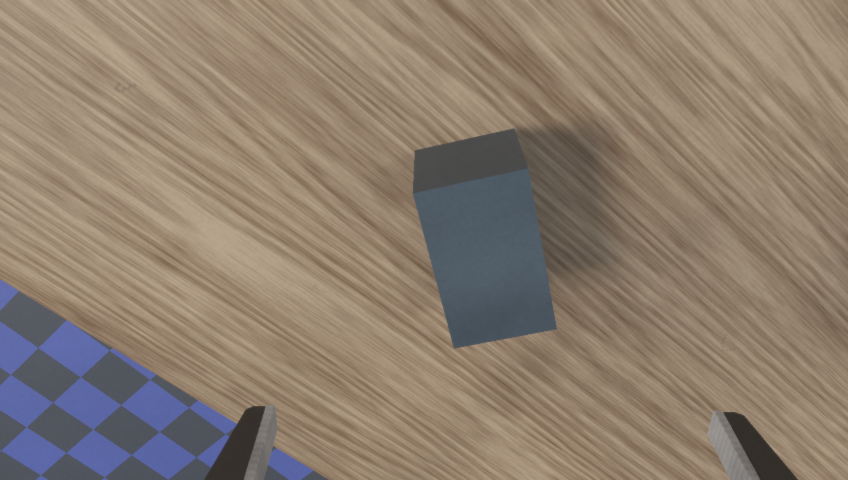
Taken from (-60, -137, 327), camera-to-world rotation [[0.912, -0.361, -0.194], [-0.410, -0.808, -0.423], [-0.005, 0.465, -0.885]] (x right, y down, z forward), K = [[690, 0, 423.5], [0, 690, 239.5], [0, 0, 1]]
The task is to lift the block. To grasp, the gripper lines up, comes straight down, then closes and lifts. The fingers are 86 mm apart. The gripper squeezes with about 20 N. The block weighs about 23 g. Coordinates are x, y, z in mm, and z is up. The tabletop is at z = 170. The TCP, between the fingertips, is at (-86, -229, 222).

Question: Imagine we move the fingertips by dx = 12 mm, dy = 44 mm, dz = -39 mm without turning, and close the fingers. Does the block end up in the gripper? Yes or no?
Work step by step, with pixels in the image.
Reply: Open fingertips: (258, 136) and (652, 141)
Their height above the table: 13 mm
Way in: clear.
The fingers overlap it by 12 mm from their tips.
They meet a corner or a slope.
That's too steep for friction to hold.
Answer: No
